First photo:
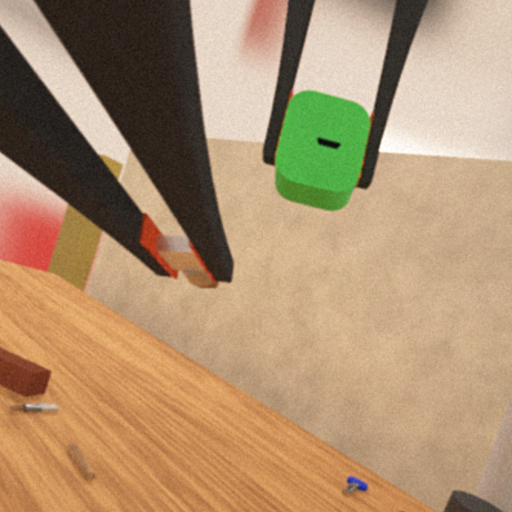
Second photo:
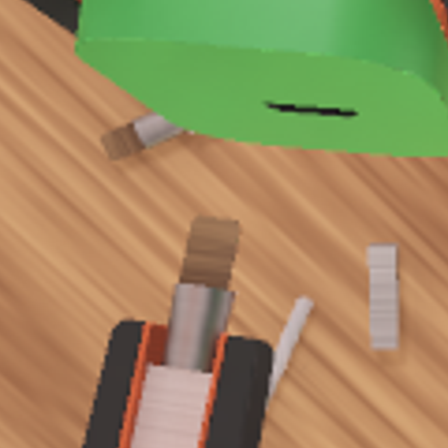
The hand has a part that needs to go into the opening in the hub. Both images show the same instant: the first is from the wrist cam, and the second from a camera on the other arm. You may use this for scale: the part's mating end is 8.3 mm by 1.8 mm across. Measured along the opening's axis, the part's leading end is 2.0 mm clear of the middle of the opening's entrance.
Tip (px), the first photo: (208, 286)
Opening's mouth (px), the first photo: (328, 143)
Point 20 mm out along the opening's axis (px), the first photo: (337, 107)
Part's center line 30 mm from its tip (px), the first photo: (186, 255)
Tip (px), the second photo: (220, 218)
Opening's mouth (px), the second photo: (312, 110)
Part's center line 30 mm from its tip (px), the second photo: (179, 413)
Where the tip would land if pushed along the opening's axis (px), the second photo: (221, 205)
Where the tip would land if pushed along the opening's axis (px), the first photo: (208, 287)
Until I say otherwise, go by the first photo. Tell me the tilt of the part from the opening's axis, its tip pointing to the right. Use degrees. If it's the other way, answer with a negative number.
4
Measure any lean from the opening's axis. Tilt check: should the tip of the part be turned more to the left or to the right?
left
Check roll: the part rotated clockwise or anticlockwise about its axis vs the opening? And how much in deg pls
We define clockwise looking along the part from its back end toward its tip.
Anticlockwise, 10 deg
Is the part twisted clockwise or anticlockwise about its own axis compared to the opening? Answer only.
Anticlockwise
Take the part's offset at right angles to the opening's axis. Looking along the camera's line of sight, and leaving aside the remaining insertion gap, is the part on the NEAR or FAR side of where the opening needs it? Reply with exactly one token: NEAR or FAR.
NEAR
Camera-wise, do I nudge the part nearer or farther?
farther
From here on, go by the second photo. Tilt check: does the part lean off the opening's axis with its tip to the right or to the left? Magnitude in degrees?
Right, 4 deg
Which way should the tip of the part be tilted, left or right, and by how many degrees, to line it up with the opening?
Left, 4 degrees
